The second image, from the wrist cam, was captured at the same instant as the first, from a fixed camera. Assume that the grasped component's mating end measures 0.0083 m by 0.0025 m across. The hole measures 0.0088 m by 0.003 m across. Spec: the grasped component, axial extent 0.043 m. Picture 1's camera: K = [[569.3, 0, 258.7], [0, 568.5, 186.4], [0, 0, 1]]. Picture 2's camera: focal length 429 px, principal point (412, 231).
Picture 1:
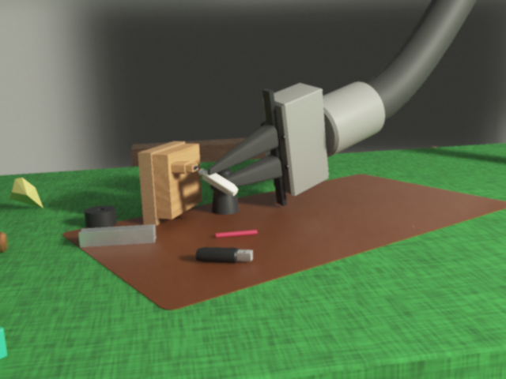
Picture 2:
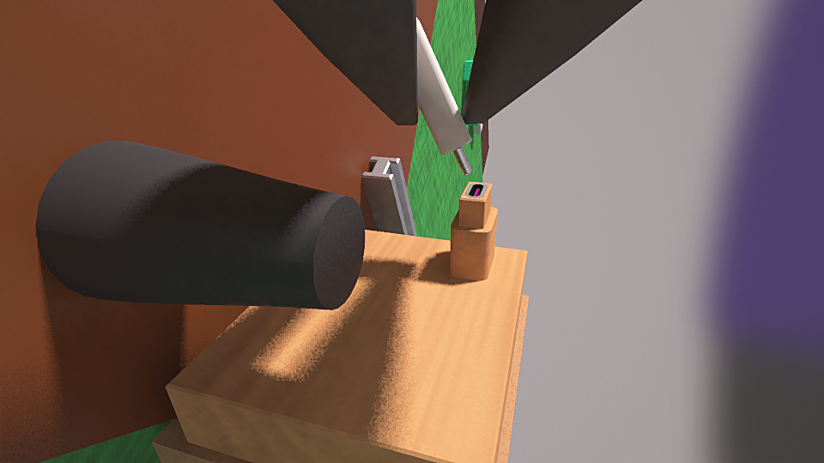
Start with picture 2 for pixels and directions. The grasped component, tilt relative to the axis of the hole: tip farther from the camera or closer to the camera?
Closer

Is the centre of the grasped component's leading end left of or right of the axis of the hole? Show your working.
Tip at (467, 172), hole at (476, 190)
Gap along the axis ≈ 4.8 mm
Pushed straight in, it lands at (466, 189)
Its miss has a component of 9.4 px left
Scale that way ≈ 3.8 px/mm
Offset = 9.4 / 3.8 = 2.5 mm
=> Left

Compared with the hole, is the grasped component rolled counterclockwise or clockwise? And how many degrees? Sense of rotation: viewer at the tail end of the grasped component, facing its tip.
17° counterclockwise

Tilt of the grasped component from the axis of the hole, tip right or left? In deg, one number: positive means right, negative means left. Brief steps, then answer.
Tip at (467, 172)
20 mm back along its center line: (435, 100)
If it were straight, that would be at (470, 92)
The difference has a component of 36.1 px left
At about 4.09 px/mm, that's 36.1 / 4.09 = 8.8 mm
Its tail end leans asin(8.8 / 20) = 26° that way, so its tip points right
=> 26

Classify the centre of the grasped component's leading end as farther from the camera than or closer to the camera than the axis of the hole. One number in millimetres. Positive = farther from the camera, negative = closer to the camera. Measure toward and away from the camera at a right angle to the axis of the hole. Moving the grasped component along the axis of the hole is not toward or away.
0.5
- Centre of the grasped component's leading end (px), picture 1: (199, 170)
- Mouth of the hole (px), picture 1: (195, 167)
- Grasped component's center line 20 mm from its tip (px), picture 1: (216, 180)
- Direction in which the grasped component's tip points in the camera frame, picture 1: [-0.82, -0.50, 0.26]
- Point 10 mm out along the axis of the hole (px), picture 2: (478, 153)
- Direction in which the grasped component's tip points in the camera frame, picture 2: [0.44, 0.88, 0.20]
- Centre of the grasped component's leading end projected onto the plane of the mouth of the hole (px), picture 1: (195, 170)

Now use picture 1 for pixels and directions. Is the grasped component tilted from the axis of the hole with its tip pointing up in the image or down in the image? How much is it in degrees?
28° up

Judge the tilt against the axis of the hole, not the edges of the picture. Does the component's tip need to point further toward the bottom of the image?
Yes
